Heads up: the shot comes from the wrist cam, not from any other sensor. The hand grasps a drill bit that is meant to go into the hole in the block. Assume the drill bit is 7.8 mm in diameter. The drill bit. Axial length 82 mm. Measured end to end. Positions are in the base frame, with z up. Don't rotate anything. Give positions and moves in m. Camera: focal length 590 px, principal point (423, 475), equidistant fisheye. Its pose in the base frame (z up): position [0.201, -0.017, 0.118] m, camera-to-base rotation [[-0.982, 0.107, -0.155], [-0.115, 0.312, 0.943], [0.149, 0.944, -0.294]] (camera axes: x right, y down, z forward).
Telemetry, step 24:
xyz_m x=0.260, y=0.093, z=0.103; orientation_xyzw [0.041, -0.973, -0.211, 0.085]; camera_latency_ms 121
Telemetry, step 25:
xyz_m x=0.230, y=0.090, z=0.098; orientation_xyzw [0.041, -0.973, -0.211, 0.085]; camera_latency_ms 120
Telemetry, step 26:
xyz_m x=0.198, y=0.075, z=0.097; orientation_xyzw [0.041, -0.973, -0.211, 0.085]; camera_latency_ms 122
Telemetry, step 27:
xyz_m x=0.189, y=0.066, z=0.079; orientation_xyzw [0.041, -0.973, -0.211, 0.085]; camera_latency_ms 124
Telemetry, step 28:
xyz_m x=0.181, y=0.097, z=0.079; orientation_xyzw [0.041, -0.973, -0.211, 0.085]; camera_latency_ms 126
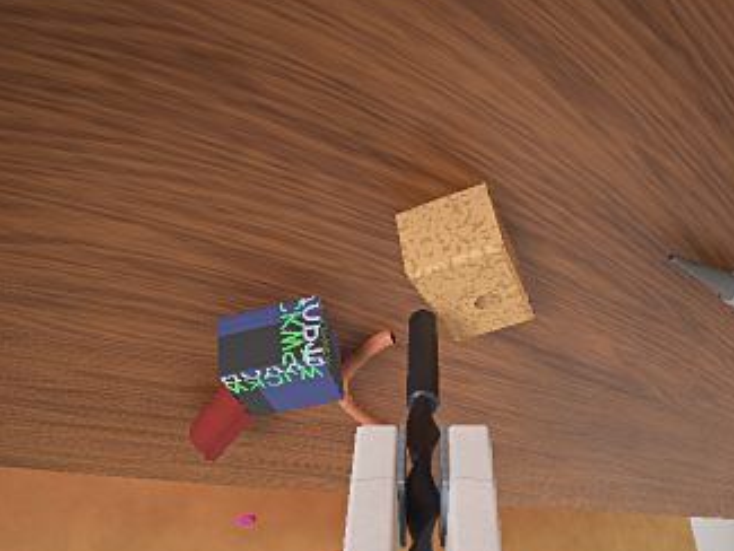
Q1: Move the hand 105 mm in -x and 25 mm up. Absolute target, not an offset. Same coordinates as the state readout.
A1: x=0.076, y=0.097, z=0.104
